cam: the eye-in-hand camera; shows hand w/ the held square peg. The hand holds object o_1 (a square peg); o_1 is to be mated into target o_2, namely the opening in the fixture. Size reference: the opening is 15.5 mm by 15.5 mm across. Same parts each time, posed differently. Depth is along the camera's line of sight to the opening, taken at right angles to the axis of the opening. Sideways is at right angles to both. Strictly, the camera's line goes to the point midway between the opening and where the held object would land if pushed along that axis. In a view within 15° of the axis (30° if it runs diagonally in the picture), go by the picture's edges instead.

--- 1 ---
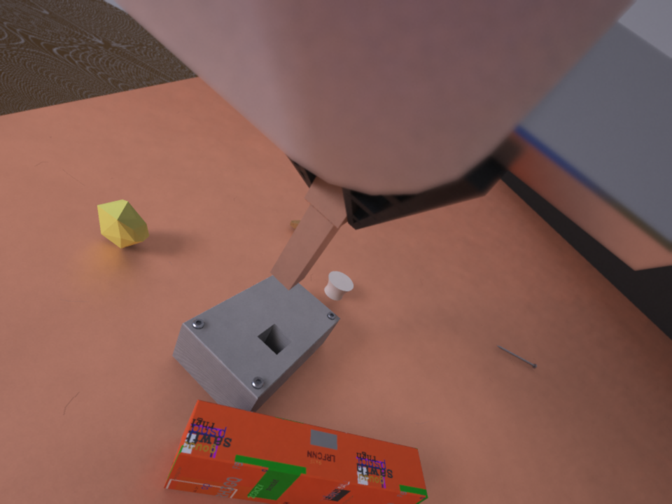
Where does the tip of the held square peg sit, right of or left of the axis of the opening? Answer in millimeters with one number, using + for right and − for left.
-10.7
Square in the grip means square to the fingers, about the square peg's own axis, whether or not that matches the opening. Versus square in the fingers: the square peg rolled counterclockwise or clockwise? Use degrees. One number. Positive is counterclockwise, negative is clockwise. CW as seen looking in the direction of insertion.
0
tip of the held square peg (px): [287, 275]

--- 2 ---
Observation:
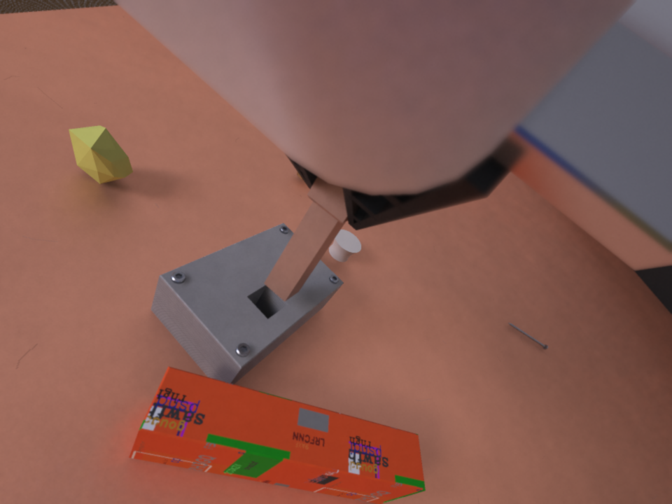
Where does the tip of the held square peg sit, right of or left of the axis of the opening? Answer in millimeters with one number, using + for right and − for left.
2.3
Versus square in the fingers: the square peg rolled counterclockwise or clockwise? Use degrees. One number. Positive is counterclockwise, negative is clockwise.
0
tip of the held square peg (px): [281, 288]

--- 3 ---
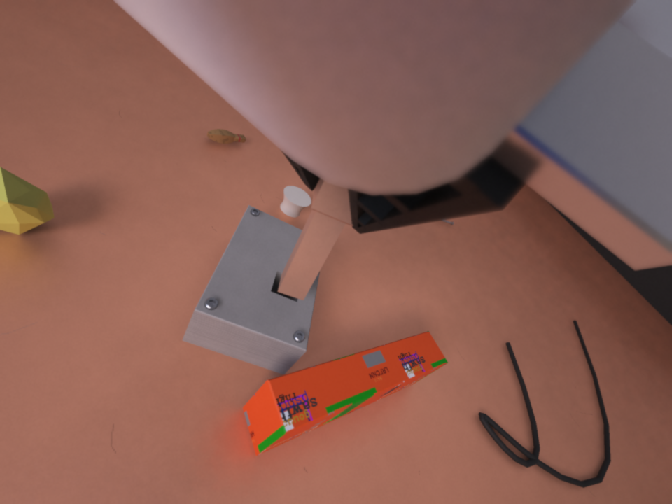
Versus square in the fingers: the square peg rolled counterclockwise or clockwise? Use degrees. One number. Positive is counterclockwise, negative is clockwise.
29
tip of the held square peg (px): [292, 287]

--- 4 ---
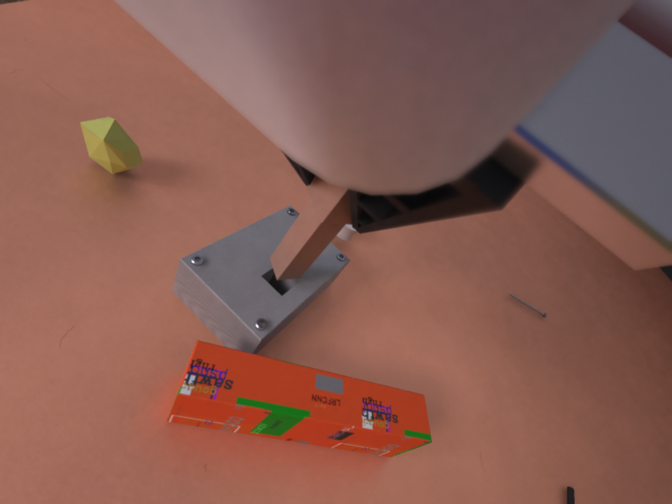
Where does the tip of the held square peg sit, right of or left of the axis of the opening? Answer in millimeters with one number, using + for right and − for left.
-1.2
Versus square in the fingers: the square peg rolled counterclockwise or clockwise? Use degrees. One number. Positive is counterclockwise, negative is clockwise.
-29
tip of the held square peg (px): [284, 268]

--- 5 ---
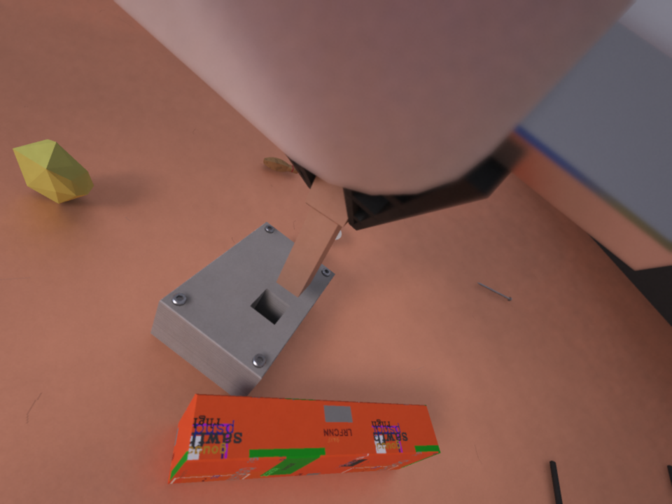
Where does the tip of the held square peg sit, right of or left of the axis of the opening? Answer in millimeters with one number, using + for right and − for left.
3.3
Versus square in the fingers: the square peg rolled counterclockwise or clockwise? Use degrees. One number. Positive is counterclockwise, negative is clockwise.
6
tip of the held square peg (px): [293, 283]

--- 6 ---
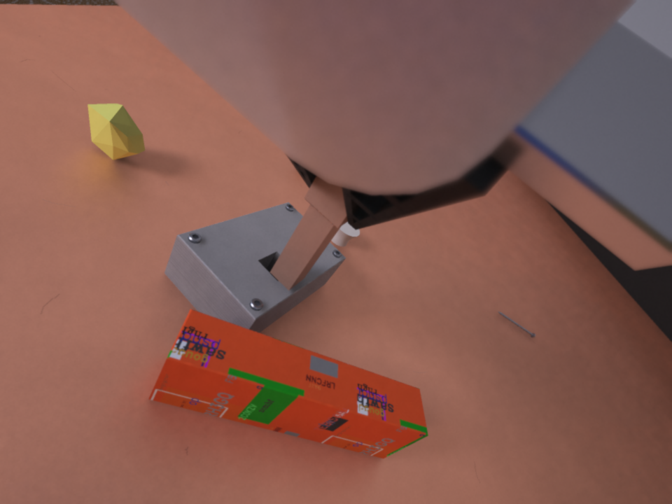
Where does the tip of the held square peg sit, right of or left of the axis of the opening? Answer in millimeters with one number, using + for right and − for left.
7.3
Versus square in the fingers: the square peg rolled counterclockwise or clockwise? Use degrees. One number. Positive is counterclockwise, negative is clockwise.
0
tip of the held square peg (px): [287, 275]

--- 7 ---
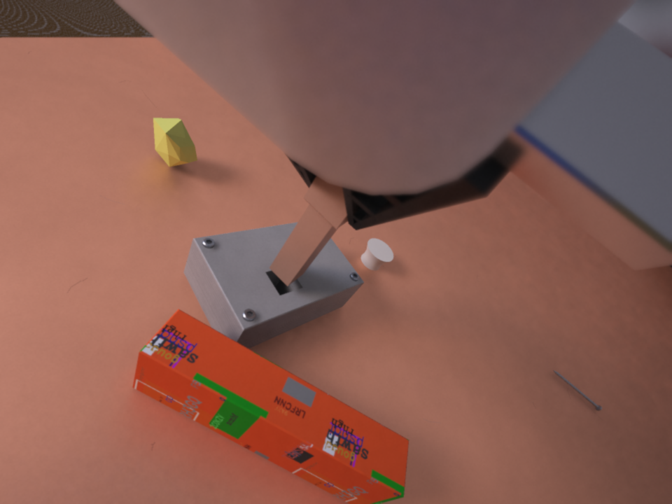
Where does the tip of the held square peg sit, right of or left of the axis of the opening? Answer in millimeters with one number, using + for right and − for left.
-1.5
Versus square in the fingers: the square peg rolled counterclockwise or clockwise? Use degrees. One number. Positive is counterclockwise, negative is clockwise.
0
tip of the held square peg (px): [286, 271]

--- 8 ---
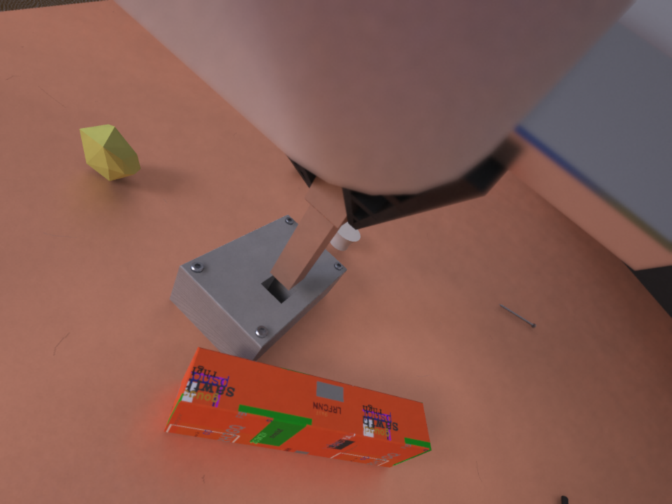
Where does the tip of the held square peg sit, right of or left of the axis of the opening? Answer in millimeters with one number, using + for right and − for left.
0.0
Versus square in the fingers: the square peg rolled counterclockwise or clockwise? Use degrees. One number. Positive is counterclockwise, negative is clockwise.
0
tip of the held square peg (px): [287, 275]
